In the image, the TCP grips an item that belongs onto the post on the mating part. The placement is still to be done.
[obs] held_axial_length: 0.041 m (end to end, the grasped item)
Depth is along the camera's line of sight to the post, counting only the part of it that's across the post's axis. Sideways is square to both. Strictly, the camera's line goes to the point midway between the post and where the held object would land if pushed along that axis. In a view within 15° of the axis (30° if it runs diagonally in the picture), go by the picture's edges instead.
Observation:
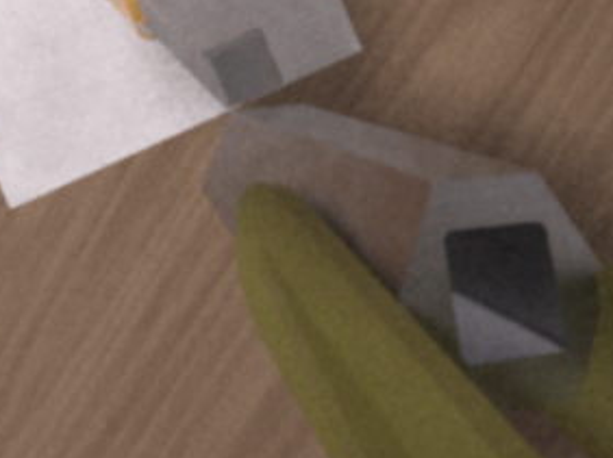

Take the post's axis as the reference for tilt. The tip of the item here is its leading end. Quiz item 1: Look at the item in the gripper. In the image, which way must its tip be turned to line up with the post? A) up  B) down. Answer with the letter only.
A
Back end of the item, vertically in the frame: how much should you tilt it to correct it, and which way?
15°, down
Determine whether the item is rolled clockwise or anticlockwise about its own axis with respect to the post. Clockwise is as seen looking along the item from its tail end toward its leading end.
clockwise
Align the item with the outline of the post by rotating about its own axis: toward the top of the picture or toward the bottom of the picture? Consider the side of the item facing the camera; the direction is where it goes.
down
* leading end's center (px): x=275, y=180
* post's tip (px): x=244, y=70
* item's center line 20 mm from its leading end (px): x=365, y=223
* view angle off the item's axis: 35 degrees
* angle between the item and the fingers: 17 degrees
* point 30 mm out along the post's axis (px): x=337, y=149
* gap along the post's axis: 21.0 mm
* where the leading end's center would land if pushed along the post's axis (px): x=220, y=120
